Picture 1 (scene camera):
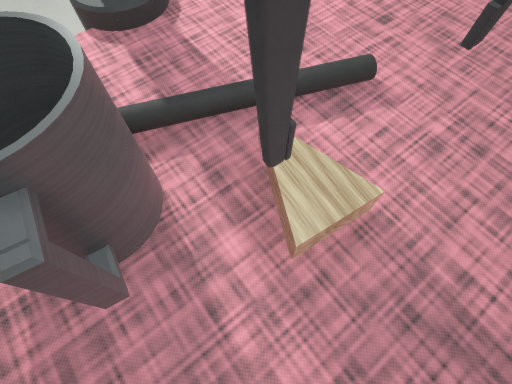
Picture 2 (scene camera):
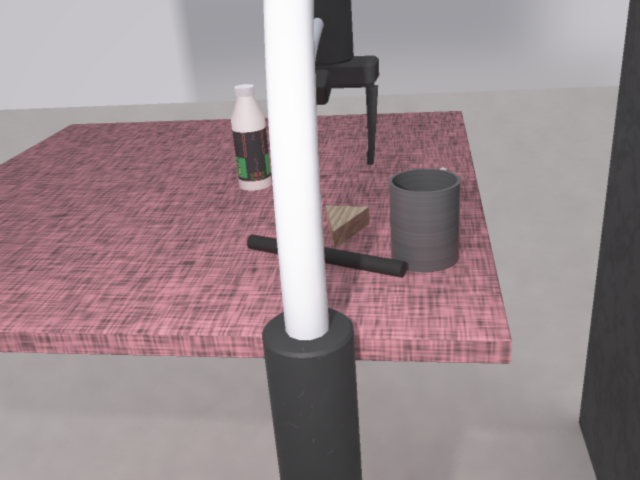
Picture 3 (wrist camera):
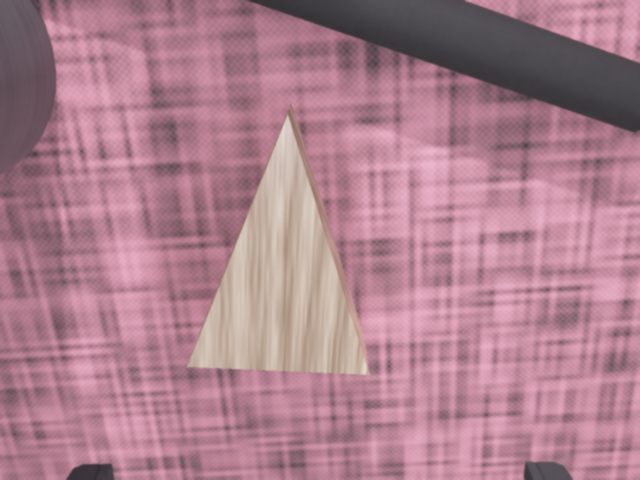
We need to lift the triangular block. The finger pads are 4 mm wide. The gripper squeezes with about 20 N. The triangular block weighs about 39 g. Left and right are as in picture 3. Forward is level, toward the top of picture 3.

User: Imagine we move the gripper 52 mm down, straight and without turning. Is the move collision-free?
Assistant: Yes

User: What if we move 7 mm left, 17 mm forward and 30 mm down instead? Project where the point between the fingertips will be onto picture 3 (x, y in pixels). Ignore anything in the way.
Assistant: [292, 337]

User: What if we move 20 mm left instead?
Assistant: [230, 469]
